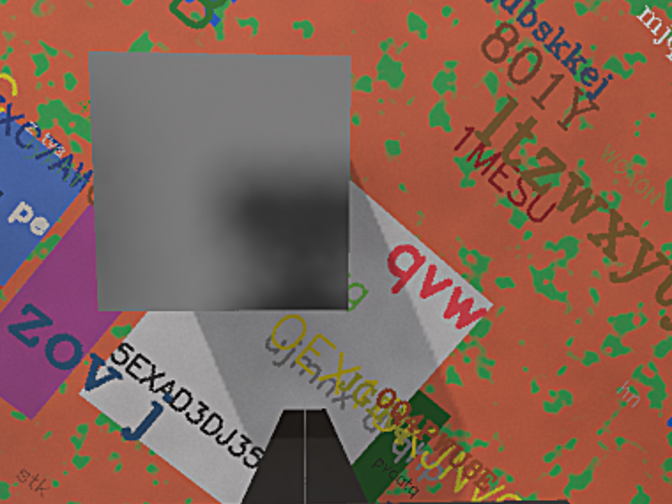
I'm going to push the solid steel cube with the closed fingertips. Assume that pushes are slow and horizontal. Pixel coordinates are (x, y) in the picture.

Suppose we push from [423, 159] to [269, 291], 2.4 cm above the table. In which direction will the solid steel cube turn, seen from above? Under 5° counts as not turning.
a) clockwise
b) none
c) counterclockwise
a
